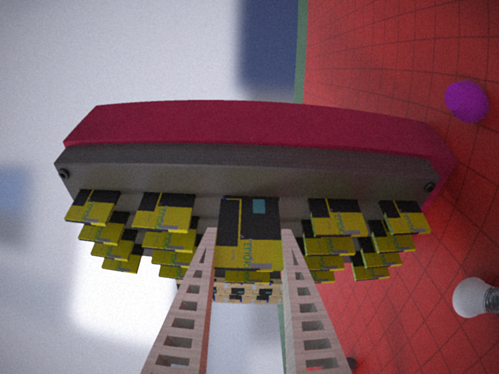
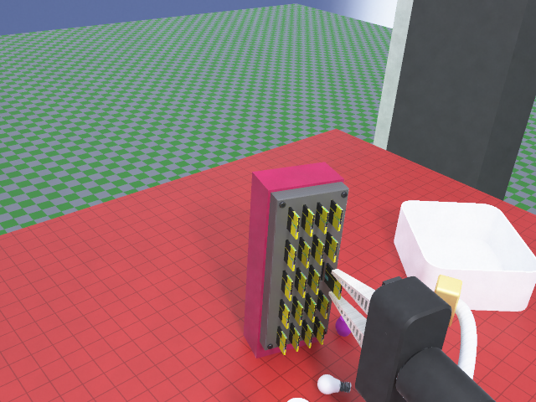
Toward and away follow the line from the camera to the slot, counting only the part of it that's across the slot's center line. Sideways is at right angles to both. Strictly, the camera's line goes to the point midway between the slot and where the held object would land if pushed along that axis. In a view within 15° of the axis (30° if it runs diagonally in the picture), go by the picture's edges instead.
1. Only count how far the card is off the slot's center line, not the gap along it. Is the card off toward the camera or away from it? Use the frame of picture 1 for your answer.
toward
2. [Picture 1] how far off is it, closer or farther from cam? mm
closer, 2.3 mm
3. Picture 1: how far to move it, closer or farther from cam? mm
farther, 2.3 mm
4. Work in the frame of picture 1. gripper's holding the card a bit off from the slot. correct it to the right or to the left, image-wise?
to the right
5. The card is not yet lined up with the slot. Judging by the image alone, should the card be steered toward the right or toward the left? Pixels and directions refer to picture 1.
Toward the right
